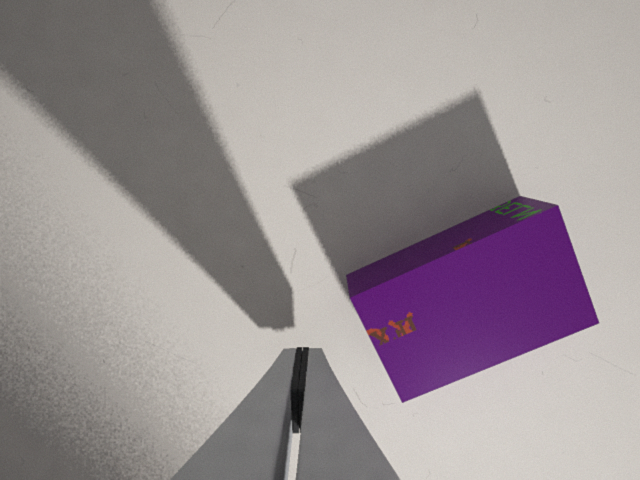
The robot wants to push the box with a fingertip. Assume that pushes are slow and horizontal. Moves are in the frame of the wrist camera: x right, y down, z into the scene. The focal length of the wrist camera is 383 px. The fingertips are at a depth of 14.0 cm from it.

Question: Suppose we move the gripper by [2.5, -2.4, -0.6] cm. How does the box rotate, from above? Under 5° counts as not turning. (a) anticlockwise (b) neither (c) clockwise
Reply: c

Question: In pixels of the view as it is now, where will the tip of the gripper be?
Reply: [375, 303]

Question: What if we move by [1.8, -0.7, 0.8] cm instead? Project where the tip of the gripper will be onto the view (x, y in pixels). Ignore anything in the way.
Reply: [350, 341]
